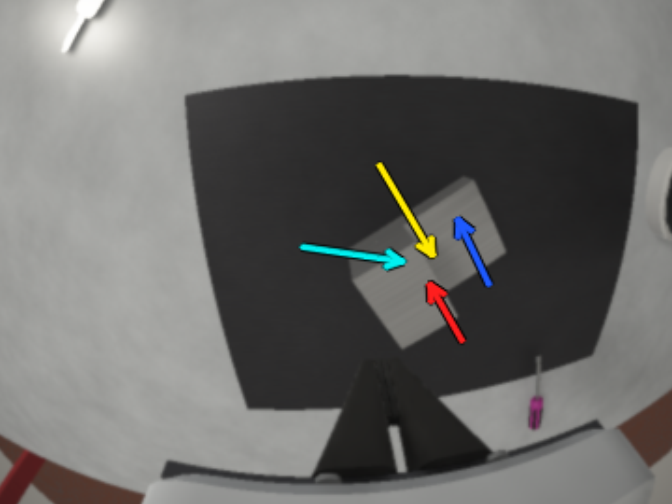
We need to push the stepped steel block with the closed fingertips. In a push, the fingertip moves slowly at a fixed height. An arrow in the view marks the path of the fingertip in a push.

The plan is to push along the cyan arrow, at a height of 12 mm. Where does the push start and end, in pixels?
From (302, 247) to (402, 261)

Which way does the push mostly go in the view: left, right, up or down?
right

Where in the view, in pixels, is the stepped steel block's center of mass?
(419, 266)

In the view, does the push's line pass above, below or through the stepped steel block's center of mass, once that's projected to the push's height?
Through it

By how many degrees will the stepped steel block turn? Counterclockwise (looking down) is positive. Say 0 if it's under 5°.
0
